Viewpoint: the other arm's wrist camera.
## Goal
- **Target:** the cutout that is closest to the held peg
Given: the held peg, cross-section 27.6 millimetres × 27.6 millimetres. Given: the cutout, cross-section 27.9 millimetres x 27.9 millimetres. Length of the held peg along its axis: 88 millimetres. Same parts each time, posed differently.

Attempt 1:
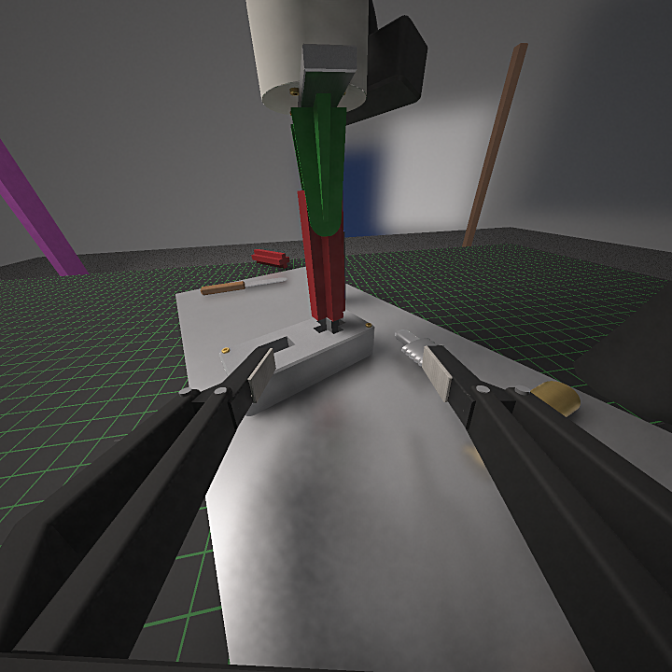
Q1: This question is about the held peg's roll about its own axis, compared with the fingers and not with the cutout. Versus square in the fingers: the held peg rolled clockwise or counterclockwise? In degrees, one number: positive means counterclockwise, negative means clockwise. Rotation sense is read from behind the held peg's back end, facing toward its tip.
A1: 26

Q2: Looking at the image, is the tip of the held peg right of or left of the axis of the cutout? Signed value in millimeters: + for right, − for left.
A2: 0

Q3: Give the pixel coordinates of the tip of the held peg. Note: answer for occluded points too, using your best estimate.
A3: (328,313)

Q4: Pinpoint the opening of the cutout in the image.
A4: (329,325)

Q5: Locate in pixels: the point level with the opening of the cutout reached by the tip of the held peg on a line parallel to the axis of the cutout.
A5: (329,325)

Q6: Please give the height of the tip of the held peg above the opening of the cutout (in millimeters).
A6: 12

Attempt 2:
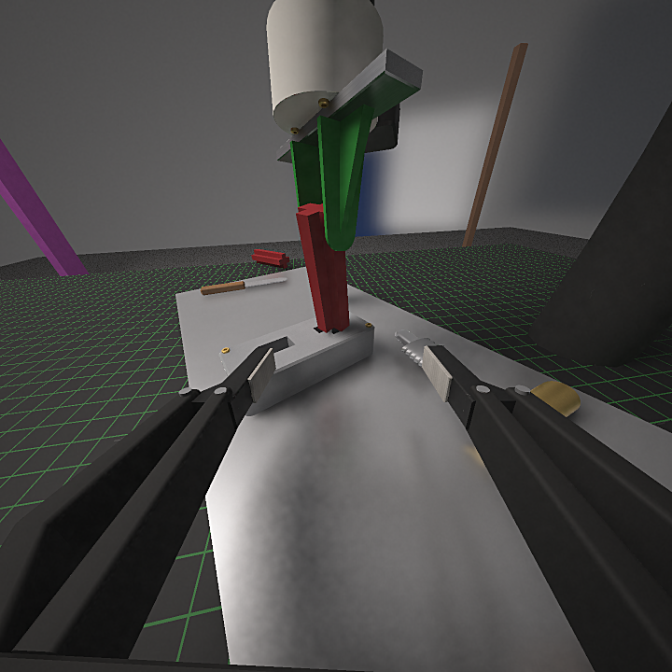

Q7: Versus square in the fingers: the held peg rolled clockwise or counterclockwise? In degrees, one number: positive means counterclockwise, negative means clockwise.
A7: 12

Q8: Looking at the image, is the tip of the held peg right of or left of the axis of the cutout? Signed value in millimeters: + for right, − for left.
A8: 4

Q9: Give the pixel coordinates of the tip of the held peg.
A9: (333,322)

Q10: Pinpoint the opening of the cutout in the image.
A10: (329,325)

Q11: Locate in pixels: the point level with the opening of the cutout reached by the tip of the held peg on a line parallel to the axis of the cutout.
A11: (333,326)

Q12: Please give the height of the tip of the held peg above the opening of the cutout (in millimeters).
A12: 4
